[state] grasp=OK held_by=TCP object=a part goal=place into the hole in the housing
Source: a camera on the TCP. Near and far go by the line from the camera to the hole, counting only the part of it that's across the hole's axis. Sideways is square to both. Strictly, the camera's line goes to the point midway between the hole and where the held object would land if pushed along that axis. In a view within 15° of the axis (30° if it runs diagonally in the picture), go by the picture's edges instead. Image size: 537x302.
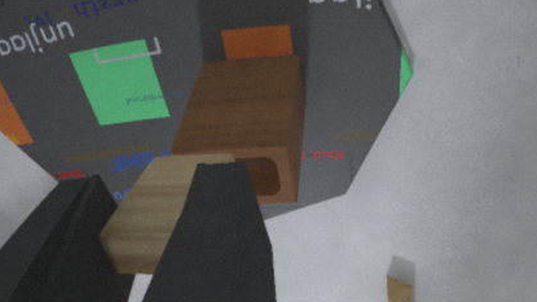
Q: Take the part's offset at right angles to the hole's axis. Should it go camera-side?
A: No.

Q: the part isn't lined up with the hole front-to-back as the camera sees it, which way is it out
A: forward, toward the camera

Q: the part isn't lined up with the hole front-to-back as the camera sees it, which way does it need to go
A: back, away from the camera

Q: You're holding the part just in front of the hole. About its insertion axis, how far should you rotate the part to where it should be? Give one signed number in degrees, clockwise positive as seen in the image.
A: +3°

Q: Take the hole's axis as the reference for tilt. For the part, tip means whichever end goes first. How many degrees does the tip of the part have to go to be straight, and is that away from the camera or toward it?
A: 8°, toward the camera

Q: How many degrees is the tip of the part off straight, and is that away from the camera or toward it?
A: 8°, away from the camera

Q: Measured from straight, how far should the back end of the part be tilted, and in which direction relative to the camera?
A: 8°, away from the camera

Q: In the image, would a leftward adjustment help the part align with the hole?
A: No

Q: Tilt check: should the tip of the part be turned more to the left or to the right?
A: left

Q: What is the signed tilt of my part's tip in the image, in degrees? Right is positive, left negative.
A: 11°
